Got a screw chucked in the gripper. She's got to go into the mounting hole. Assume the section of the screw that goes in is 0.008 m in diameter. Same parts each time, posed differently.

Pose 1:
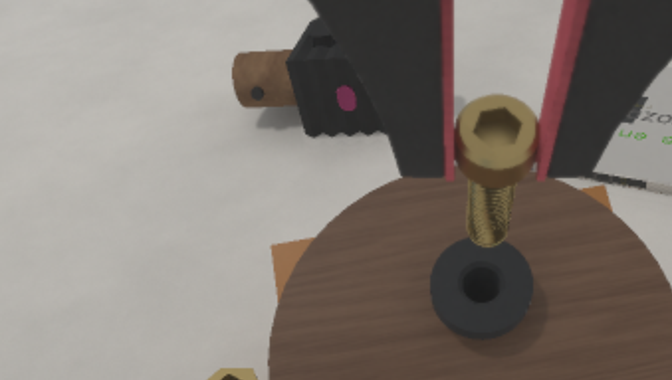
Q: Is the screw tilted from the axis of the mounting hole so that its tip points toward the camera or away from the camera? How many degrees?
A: 0°
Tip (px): x=487, y=229
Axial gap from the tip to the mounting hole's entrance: 28.5 mm

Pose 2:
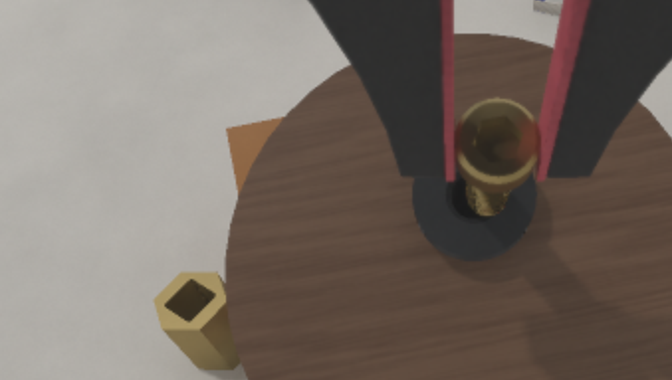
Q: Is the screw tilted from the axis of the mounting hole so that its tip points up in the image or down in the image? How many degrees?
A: 0°
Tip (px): x=487, y=196
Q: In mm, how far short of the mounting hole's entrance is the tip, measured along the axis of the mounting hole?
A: Hard to tell from nearly end-on: probably 0 to 12 mm. A side view would settle it.

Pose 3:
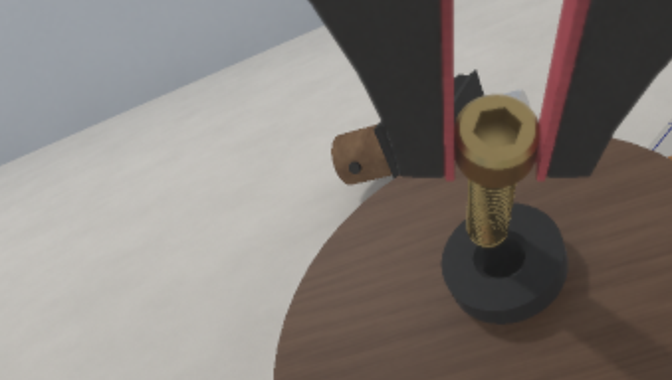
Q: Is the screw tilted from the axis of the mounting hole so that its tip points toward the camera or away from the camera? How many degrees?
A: Away, 14°
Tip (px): x=487, y=229
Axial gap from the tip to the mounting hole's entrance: 3.3 mm

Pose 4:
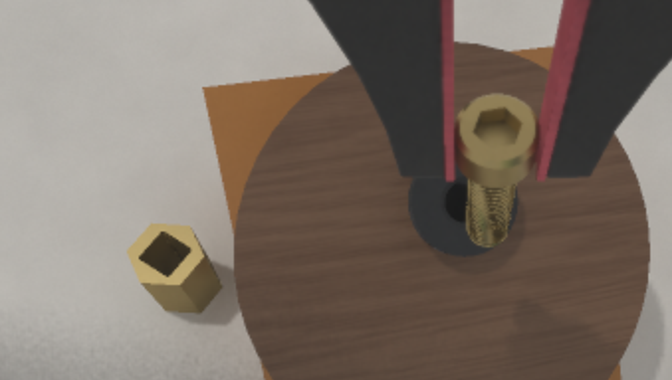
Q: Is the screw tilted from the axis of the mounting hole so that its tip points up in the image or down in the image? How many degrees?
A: Down, 27°
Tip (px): x=487, y=229
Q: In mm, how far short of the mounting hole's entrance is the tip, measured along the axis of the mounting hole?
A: Hard to tell from nearly end-on: probably 19 to 35 mm. A side view would settle it.

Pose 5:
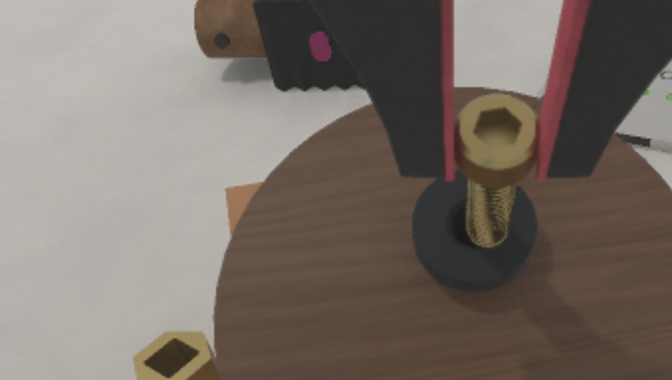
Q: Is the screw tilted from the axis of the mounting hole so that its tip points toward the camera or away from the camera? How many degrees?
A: 0°
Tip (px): x=487, y=229
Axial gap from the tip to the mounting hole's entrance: 0.5 mm

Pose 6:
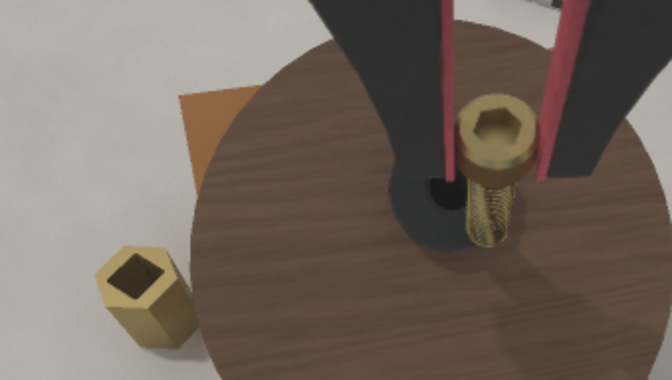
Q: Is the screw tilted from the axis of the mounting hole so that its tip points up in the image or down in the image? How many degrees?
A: Down, 17°
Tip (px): x=487, y=229
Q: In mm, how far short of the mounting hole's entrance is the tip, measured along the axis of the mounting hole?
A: Hard to tell from nearly end-on: probably 0 to 14 mm. A side view would settle it.

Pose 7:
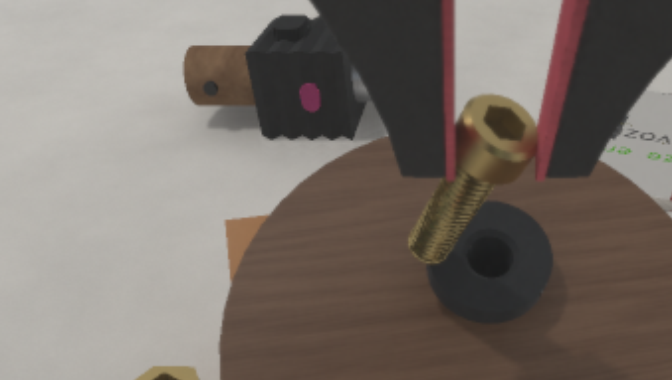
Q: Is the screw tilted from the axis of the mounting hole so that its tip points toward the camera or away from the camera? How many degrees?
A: Toward, 9°
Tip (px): x=427, y=246
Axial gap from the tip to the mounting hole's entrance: 2.4 mm

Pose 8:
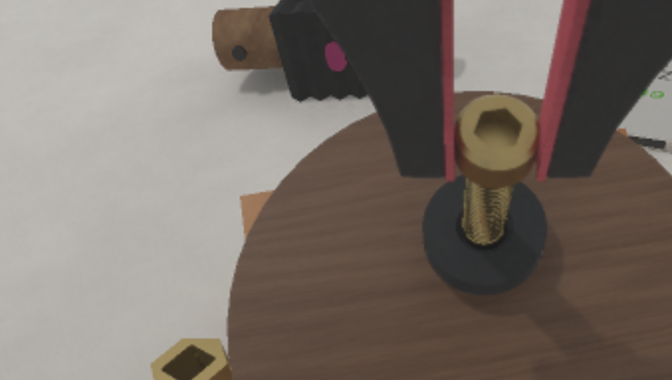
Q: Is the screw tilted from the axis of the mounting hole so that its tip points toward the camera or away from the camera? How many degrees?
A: Away, 1°
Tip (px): x=483, y=226
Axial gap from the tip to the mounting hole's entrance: 0.7 mm
